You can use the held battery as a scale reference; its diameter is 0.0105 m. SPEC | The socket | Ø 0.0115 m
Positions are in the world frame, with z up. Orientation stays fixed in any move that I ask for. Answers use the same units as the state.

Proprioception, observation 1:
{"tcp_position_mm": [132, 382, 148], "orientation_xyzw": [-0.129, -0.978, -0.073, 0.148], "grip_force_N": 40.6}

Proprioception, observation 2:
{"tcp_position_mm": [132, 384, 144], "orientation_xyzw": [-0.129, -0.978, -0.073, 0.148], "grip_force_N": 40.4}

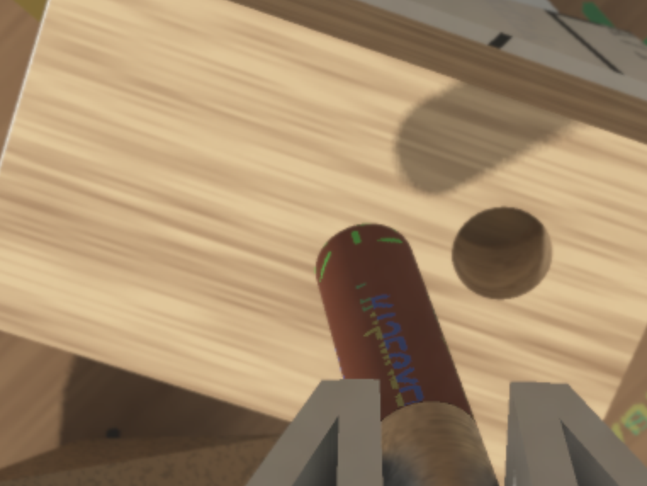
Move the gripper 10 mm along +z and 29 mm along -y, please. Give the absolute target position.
[132, 355, 154]
